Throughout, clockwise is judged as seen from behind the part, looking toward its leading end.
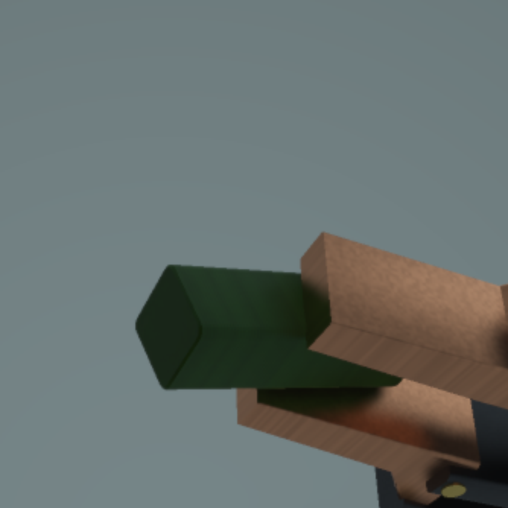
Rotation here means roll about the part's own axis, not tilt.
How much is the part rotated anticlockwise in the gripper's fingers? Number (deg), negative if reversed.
-6.7

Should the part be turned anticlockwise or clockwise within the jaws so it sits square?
Anticlockwise
